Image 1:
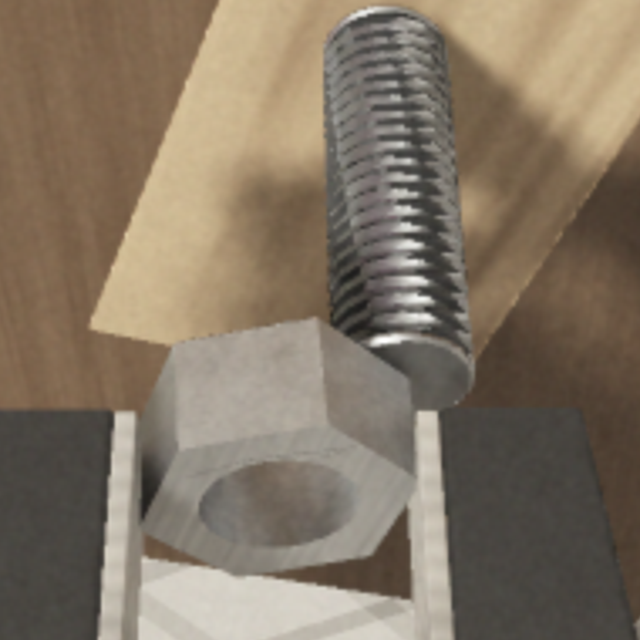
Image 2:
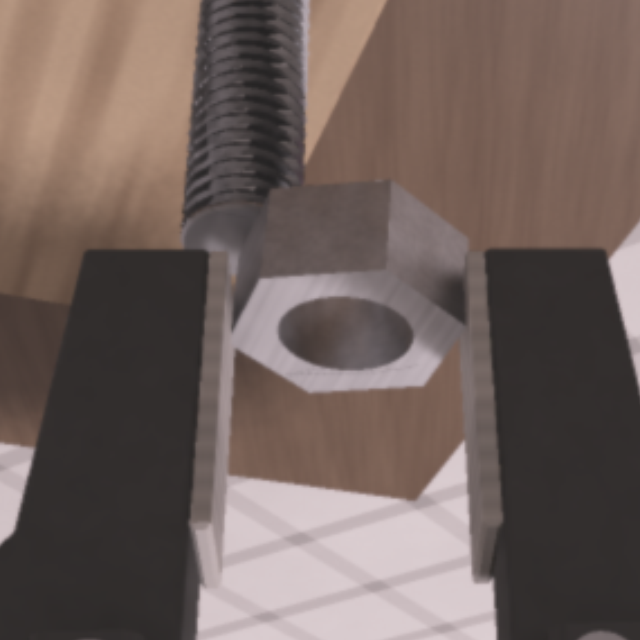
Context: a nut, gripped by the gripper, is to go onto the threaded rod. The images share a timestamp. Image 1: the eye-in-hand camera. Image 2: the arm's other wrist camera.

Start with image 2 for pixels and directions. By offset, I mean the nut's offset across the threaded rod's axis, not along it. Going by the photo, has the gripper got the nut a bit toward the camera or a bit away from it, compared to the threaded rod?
A bit toward the camera, 1.2 mm.
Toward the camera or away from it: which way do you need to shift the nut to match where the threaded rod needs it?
Away
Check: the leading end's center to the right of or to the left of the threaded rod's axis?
Right
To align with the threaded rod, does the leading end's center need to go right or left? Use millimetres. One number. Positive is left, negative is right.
8.8
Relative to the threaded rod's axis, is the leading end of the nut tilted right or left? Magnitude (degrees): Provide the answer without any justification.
Right, 4 degrees
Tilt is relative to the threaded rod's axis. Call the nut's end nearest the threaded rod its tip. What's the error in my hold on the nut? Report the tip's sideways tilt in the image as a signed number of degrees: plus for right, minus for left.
4°
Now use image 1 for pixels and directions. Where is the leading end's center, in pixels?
(271, 397)
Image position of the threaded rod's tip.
(403, 382)
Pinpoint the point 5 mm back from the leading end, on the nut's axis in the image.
(276, 460)
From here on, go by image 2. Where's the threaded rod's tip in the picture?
(241, 243)
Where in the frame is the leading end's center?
(352, 243)
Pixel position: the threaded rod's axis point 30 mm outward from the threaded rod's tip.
(220, 607)
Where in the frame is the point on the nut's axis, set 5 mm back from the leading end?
(348, 296)
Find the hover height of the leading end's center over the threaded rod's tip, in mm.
0.7 mm
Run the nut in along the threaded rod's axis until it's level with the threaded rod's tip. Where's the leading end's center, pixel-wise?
(352, 236)
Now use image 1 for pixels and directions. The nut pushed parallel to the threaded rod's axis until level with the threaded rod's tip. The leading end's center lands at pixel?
(271, 389)
